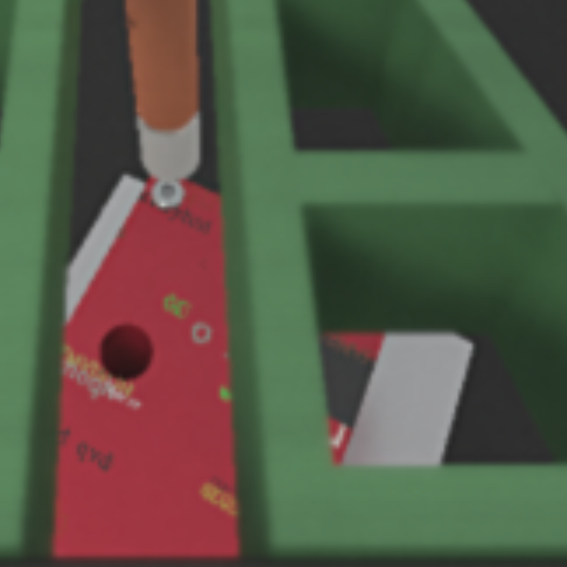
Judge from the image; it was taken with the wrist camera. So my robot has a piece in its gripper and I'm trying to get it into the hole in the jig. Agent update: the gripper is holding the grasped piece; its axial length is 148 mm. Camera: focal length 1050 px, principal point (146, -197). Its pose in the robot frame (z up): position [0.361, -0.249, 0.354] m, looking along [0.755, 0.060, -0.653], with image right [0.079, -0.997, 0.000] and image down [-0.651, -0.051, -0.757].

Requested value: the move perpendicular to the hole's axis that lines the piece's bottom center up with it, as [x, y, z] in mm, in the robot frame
[-0.4, 7.4, 0.0]
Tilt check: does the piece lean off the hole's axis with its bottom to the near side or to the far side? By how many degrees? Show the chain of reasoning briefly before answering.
Bottom at (171, 157)
30 mm back along its center line: (163, 39)
If it were straight, that would be at (174, 30)
The difference has a component of 8.8 px to the near side
At about 6.5 px/mm, that's 8.8 / 6.5 = 1.4 mm
Its top leans asin(1.4 / 30) = 3° that way, so its bottom points to the far side
=> 3 degrees to the far side
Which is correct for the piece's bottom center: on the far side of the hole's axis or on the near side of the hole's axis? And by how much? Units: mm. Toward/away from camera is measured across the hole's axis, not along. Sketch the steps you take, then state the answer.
Bottom at (171, 157), hole at (126, 351)
Gap along the axis ≈ 68.1 mm
Pushed straight in, it lands at (165, 352)
Its miss has a component of 0.9 px to the near side
Scale that way ≈ 5.58 px/mm
Offset = 0.9 / 5.58 = 0.2 mm
=> 0.2 mm to the near side
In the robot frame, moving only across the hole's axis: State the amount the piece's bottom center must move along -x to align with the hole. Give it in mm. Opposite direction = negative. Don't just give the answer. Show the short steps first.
Move right ≈ -7.4 mm, along [0.08, -1.00, 0.00]
Move to the far side ≈ 0.2 mm, along [1.00, 0.08, 0.00]
x: -7.4 × 0.08 + 0.2 × 1.0 = -0.4 mm
=> 0.4
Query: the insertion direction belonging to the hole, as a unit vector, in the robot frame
[0.00, 0.00, -1.00]
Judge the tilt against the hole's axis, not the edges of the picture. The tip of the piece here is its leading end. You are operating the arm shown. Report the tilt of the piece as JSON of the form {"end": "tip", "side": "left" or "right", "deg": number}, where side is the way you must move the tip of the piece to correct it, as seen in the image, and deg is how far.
{"end": "tip", "side": "left", "deg": 3}
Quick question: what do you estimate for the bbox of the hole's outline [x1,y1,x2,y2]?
[99, 323, 153, 380]
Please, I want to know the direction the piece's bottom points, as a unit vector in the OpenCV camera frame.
[0.05, 0.73, 0.69]
